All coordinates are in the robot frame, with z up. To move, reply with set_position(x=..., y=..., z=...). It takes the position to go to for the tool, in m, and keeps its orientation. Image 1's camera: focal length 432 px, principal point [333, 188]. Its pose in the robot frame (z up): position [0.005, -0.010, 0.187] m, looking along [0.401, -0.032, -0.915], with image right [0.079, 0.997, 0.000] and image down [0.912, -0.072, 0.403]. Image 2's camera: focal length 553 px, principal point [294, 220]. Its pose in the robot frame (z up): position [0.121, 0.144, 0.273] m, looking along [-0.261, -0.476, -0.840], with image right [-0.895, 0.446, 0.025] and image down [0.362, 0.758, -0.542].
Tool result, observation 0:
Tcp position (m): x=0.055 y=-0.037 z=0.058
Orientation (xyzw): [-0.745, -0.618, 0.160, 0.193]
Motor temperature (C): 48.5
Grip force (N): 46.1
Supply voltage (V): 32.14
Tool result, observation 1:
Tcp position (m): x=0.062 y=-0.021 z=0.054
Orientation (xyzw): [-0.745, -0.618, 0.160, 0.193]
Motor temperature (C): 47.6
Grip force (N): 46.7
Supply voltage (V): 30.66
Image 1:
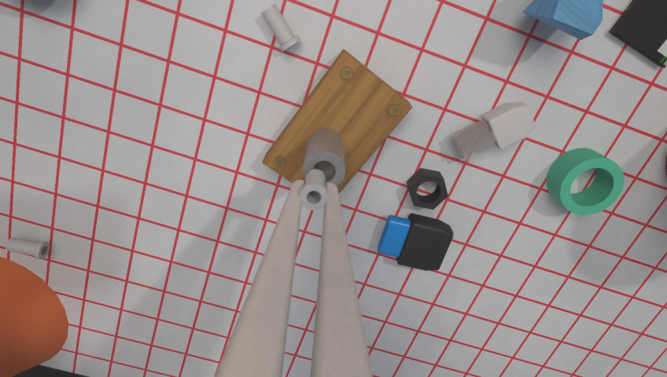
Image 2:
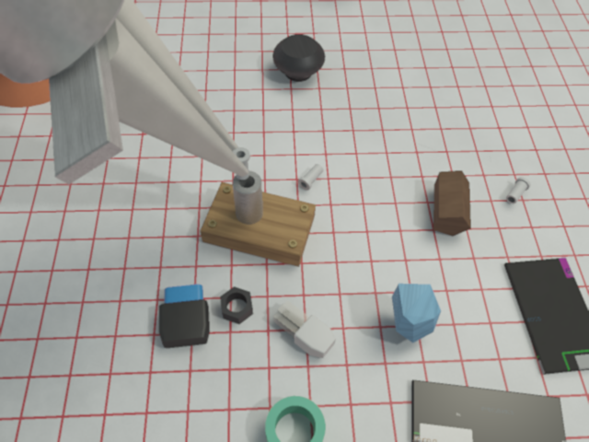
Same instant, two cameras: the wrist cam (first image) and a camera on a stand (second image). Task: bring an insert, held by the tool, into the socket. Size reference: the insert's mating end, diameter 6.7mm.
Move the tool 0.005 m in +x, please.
set_position(x=0.067, y=-0.021, z=0.054)

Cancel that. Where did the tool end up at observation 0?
x=0.055 y=-0.037 z=0.058

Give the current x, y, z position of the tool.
x=0.062 y=-0.021 z=0.054
